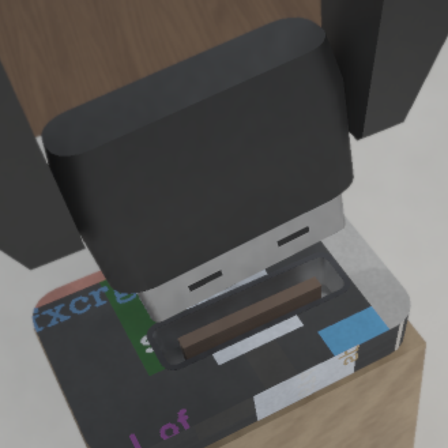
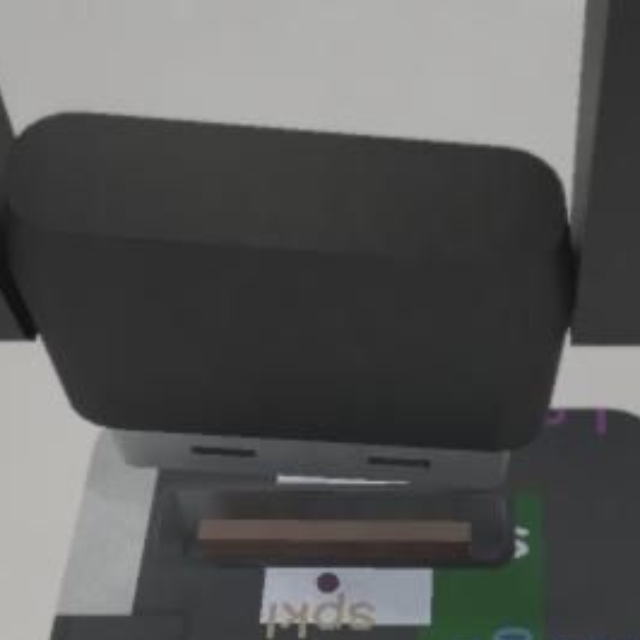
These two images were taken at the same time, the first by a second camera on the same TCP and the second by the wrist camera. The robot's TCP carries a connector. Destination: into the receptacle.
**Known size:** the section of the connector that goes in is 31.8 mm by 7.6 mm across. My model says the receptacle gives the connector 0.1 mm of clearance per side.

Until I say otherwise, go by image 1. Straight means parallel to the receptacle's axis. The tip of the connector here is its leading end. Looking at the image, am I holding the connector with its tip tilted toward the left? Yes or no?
No
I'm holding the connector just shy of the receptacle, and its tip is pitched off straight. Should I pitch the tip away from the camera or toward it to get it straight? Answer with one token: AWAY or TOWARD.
AWAY
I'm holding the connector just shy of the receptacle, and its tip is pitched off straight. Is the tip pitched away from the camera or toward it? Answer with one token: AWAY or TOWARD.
TOWARD
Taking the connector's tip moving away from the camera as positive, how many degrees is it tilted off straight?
-6°
